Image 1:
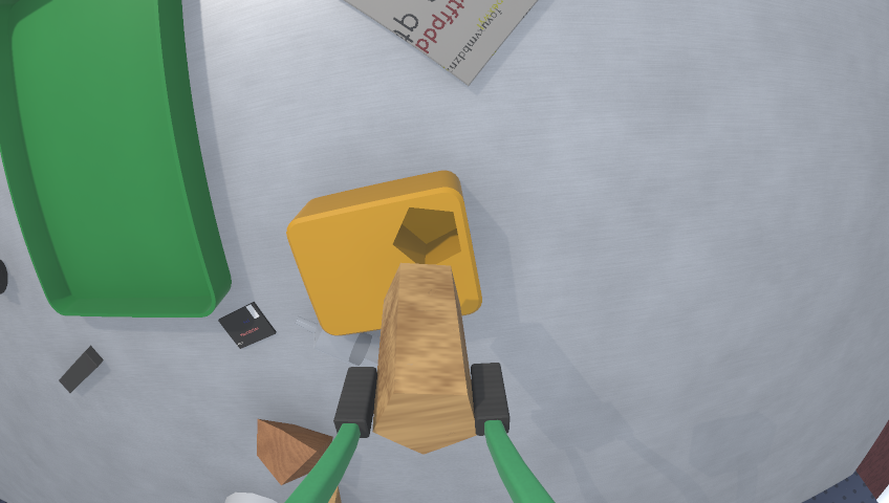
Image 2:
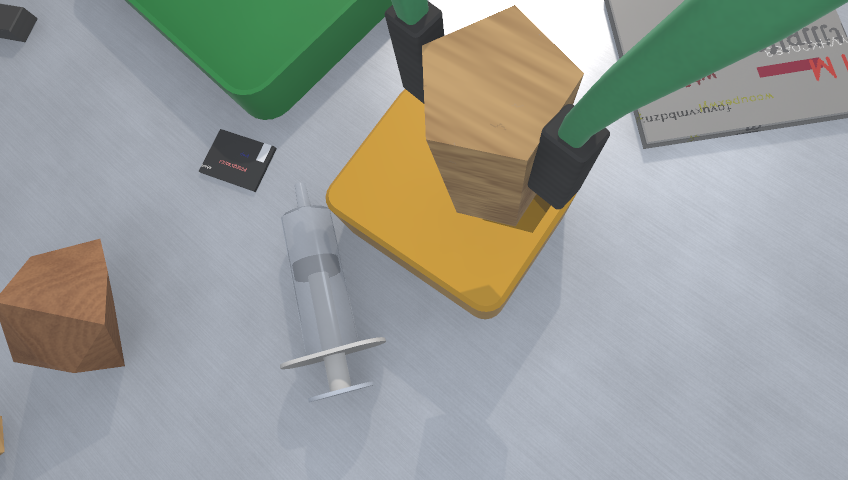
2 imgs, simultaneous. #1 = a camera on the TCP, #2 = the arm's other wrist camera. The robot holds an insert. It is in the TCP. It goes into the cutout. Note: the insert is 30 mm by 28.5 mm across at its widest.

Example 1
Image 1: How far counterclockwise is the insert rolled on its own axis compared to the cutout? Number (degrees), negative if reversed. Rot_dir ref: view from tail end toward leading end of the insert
+1
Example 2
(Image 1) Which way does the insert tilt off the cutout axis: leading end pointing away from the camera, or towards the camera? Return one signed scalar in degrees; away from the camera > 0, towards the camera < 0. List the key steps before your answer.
If it were straight, the insert would be seen about 30° from end-on
It's seen about 36° from end-on
Its tail end leans 36 - 30 = 6° away from the camera, so its leading end points towards the camera
So: -6
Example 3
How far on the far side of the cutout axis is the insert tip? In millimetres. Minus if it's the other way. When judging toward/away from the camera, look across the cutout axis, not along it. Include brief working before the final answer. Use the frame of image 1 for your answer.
Image 1: leading end at (423, 292), cutout at (428, 237)
Image 2: leading end at (496, 180), cutout at (516, 194)
Let g be the gap along the axis, d the offset away from image 1's camera, and s the offset to the right in image 1
s ≈ -0.8 mm
In image 1 it looks 21.1 mm out along the axis: 0.39 g + 0.92 d + 0.01 s = 21.1
In image 2 it looks 3.0 mm out along the axis: 0.35 g - 0.75 d - 0.56 s = 3.0
Solving: g = 29.6 mm, d = 10.4 mm
So: +10.4
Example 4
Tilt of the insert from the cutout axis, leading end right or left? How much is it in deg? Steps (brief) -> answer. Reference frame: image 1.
Leading end at (423, 292)
50 mm back along its center line: (426, 391)
If it were straight, that would be at (418, 379)
The difference has a component of 8.6 px right
At about 3.47 px/mm, that's 8.6 / 3.47 = 2.5 mm
Its tail end leans asin(2.5 / 50) = 3° that way, so its leading end points left
So: Left, 3°
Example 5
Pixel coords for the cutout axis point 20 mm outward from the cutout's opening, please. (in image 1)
(427, 257)
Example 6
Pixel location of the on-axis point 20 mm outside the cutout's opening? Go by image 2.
(520, 173)
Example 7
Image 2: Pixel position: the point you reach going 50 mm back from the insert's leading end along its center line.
(494, 112)
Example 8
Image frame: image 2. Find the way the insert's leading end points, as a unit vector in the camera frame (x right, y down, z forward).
[0.16, 0.16, 0.97]
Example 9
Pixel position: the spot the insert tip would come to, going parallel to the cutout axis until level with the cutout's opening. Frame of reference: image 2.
(493, 210)
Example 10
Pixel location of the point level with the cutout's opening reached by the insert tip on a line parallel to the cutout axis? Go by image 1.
(425, 259)
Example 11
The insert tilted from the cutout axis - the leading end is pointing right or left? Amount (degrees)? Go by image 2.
Right, 1°
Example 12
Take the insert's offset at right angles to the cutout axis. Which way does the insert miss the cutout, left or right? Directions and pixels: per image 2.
left
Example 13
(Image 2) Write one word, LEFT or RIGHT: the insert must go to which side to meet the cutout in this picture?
RIGHT
